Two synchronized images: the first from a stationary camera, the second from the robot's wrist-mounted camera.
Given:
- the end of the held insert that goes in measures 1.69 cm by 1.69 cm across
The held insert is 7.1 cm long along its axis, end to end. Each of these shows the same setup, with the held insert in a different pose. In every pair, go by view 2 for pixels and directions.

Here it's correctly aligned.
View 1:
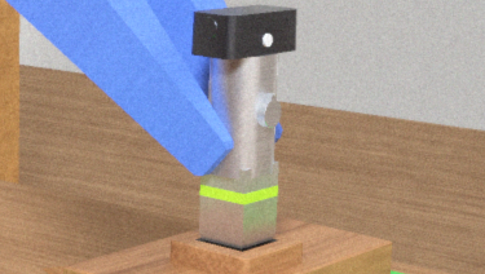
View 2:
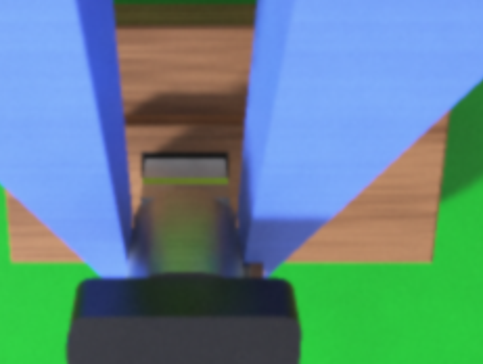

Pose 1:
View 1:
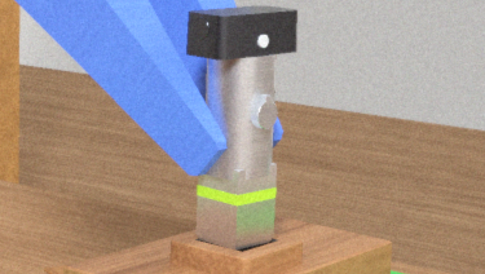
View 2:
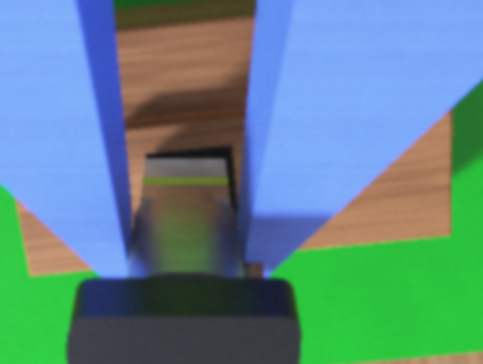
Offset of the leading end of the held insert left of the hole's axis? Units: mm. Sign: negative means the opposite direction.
1.8
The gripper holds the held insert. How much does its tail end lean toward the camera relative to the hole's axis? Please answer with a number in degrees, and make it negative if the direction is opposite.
0
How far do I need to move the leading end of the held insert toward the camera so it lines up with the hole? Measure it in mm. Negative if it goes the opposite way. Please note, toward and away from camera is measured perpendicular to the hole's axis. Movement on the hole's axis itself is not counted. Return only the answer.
0.6
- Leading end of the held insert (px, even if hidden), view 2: (185, 192)
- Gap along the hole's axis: 0.2 mm

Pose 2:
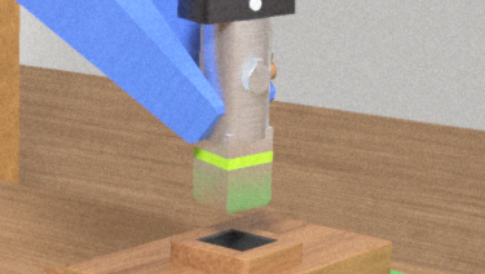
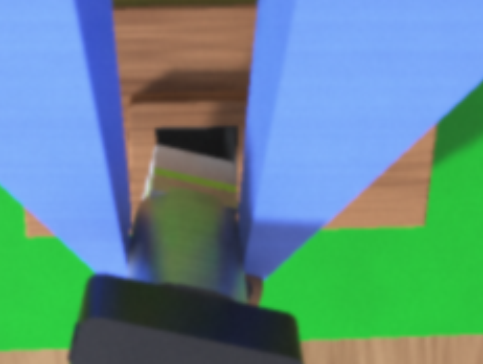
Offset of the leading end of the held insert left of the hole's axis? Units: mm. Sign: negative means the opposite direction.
3.4
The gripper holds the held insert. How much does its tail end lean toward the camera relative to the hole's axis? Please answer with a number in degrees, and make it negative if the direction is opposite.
-2
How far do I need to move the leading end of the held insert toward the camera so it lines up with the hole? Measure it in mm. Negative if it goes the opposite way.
-0.7
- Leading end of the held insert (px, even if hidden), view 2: (185, 185)
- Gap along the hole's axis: 12.3 mm

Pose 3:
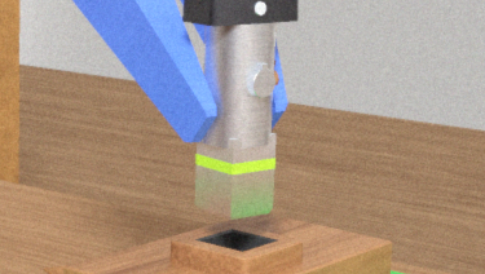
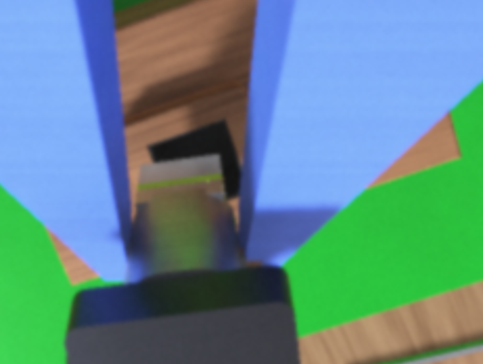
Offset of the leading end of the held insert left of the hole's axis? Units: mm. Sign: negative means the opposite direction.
3.2
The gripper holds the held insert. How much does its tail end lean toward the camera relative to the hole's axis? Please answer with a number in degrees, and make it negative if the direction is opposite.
0
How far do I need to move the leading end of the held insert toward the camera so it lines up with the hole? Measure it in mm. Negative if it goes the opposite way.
2.2
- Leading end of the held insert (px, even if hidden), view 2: (185, 193)
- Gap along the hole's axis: 10.0 mm

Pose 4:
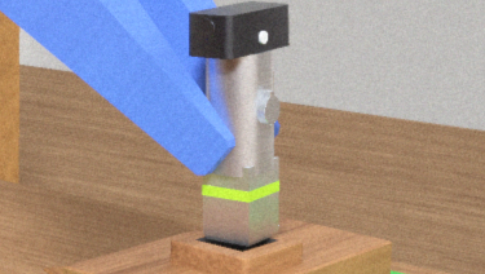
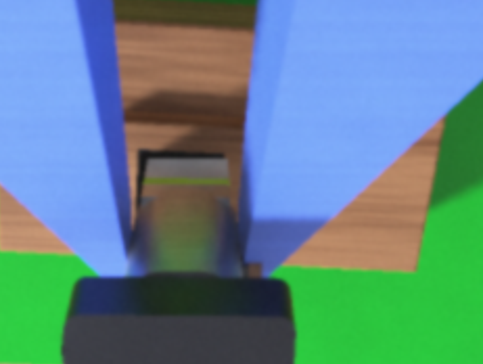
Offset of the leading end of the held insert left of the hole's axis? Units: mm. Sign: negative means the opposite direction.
-2.0
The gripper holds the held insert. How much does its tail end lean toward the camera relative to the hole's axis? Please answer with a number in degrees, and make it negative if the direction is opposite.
2
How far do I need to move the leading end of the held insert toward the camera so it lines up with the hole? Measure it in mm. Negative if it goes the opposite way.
0.3
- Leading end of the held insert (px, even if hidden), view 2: (187, 193)
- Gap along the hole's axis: 0.7 mm

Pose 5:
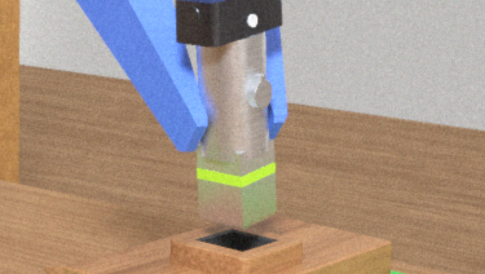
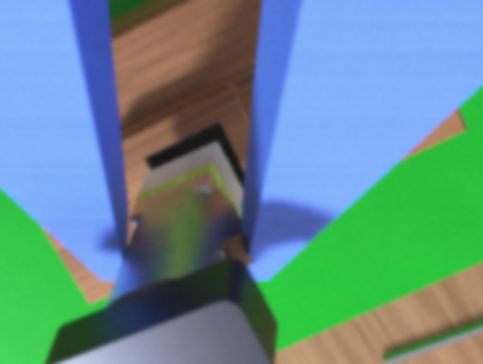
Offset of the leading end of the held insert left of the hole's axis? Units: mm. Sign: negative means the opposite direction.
0.0
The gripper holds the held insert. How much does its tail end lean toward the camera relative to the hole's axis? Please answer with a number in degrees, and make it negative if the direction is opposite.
-3
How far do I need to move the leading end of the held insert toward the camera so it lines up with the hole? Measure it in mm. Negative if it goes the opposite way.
0.2
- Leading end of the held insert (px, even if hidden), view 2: (200, 186)
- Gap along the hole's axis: 7.0 mm
